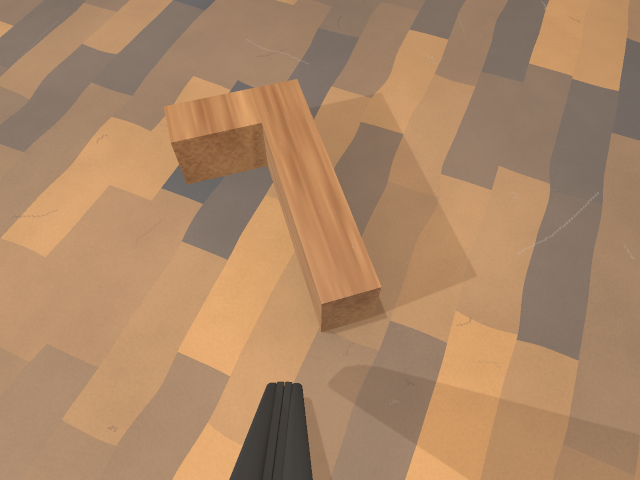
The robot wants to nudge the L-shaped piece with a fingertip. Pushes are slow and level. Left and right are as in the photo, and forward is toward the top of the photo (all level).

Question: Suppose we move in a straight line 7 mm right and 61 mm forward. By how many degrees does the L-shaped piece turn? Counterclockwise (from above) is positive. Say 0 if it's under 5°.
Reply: 15

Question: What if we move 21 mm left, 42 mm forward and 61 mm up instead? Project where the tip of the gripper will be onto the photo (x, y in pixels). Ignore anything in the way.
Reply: (183, 140)
